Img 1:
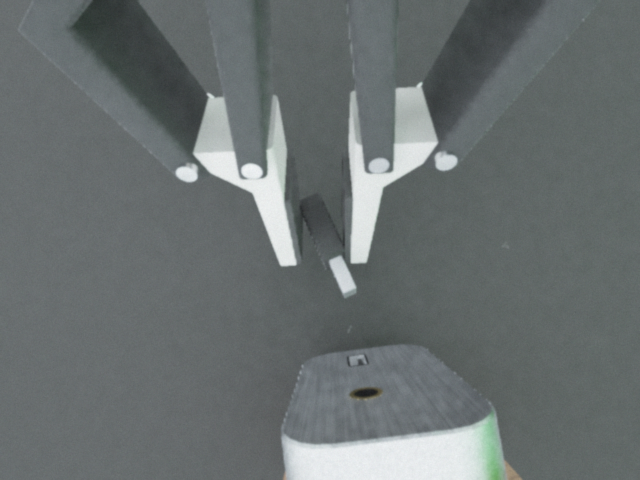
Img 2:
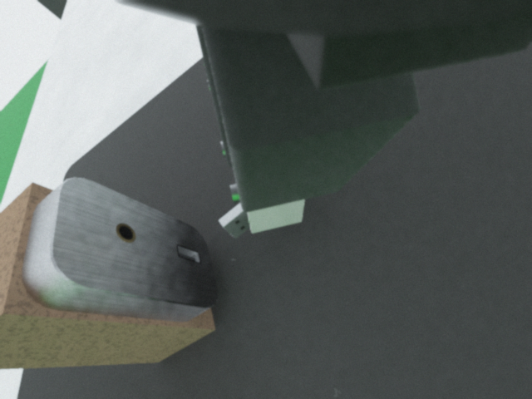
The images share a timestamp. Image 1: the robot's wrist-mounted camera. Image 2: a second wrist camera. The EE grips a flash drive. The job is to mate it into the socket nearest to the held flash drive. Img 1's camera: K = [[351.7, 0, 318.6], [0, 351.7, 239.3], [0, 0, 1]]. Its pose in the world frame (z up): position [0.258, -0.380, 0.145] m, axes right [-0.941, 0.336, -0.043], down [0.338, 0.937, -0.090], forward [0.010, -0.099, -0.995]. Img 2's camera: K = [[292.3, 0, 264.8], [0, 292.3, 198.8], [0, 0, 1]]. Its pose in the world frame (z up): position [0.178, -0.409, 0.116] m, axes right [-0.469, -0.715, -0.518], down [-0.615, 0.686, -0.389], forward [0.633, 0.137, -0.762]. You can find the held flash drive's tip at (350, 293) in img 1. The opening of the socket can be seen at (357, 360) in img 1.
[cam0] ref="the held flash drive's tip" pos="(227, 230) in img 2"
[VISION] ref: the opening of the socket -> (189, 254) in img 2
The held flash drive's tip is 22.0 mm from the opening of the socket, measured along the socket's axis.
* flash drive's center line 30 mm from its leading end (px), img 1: (315, 217)
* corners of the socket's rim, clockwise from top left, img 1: (348, 356), (363, 354), (366, 364), (350, 366)
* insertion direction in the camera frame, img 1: [0.14, 0.99, -0.10]
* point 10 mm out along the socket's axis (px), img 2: (205, 243)
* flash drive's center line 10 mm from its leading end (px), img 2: (245, 215)
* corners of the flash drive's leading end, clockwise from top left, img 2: (218, 220), (230, 232), (235, 239), (222, 227)
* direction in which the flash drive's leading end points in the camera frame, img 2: [-0.77, 0.63, -0.07]
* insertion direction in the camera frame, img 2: [-0.80, 0.54, 0.26]
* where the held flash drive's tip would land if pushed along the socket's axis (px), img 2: (189, 255)
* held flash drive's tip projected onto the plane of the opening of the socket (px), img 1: (359, 359)
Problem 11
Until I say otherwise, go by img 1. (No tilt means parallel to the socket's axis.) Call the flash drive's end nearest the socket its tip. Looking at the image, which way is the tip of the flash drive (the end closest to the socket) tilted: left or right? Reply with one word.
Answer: right
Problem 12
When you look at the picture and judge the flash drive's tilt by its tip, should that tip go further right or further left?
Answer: The tip should go further left.
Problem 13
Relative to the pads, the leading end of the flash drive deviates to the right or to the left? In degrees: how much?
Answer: right, 21 deg
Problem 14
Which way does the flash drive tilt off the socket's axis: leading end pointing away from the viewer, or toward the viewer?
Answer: toward
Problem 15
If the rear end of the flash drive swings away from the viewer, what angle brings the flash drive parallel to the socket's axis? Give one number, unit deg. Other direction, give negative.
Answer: -12
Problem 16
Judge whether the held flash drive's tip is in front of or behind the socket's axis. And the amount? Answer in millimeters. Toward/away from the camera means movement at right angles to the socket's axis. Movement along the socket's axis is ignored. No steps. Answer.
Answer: 0.0 mm
